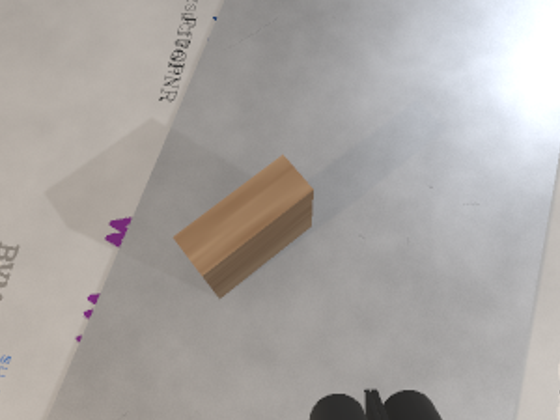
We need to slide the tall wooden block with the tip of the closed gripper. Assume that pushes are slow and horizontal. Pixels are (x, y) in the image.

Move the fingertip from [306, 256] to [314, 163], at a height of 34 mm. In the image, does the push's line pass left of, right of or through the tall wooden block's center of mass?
Right of it

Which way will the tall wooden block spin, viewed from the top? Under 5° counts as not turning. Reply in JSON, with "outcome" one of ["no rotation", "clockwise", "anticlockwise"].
{"outcome": "anticlockwise"}
